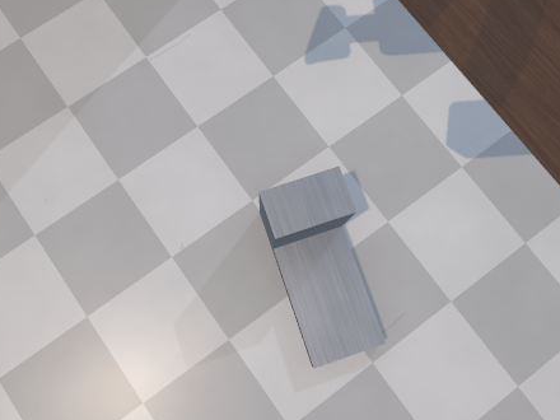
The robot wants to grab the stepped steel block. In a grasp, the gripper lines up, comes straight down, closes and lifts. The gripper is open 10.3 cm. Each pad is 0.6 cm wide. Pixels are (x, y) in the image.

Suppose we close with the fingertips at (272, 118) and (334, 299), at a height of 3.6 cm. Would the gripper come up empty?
No
